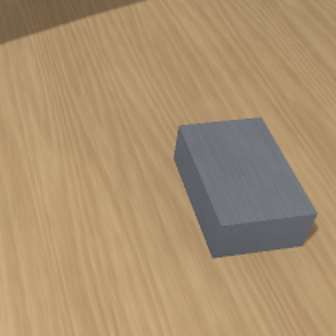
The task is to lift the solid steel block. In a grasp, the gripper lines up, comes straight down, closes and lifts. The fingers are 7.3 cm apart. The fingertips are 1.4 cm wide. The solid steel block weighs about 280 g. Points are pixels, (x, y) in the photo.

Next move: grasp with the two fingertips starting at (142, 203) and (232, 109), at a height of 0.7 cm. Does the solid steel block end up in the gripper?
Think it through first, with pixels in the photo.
Way in: clear.
The fingers overlap it by 1.2 cm from their tips.
They meet a corner or a slope.
That's too steep for friction to hold.
Answer: No.
